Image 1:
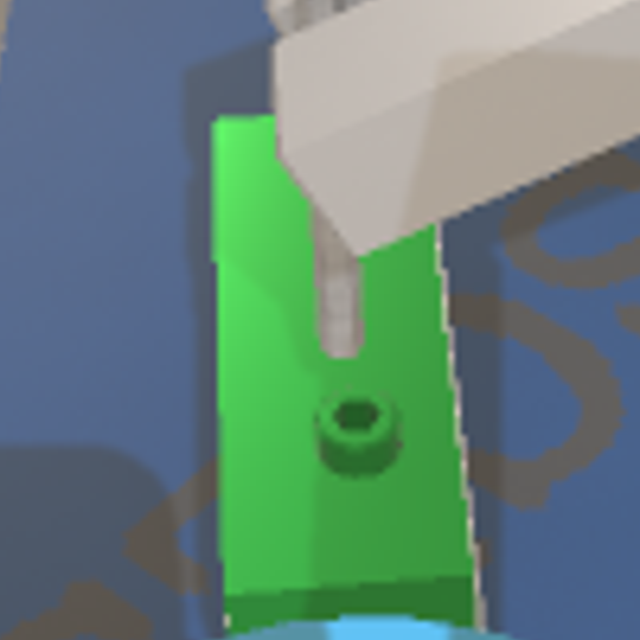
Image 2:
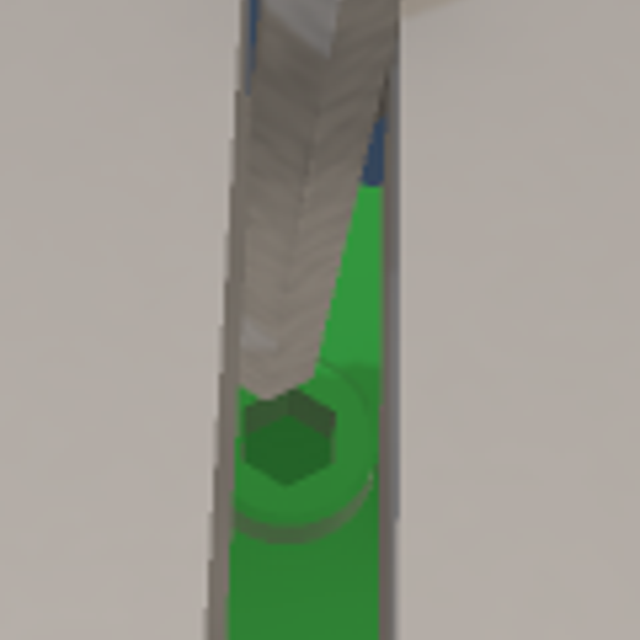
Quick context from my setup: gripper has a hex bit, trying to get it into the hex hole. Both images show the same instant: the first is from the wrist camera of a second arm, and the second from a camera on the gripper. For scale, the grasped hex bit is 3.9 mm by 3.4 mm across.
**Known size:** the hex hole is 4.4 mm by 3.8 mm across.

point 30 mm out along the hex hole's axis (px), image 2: [305, 184]
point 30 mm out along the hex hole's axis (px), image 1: [334, 155]
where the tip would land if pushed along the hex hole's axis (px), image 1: [348, 423]
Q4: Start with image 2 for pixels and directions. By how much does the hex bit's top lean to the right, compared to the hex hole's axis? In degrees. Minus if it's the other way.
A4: 2
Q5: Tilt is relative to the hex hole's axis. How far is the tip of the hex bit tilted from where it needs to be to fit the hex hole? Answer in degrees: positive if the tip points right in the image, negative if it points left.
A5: -2°
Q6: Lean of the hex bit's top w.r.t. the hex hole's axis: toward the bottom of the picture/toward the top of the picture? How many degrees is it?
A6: down, 1 degree
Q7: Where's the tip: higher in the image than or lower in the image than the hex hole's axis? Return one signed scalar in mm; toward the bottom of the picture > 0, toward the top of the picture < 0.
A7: -0.8
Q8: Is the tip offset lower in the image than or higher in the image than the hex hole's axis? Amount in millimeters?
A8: higher, 0.8 mm
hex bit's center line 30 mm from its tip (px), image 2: [318, 61]
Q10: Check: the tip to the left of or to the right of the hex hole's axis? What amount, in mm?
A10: left, 0.9 mm
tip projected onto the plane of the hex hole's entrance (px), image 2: [265, 417]
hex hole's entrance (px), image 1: [356, 415]
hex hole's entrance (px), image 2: [287, 435]
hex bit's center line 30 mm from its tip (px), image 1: [324, 67]
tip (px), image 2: [268, 353]
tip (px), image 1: [342, 347]
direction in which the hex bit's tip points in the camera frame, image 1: [0.05, 0.86, 0.51]
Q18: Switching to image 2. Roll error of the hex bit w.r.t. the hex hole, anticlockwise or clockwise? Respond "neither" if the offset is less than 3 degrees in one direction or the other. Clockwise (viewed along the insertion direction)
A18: neither
